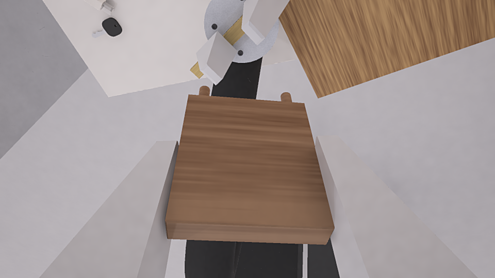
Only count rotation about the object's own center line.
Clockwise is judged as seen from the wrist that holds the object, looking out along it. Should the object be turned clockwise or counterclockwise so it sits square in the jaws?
counterclockwise
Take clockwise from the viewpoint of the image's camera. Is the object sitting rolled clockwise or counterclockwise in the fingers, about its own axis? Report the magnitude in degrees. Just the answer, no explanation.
clockwise, 8°
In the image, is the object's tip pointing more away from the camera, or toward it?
away
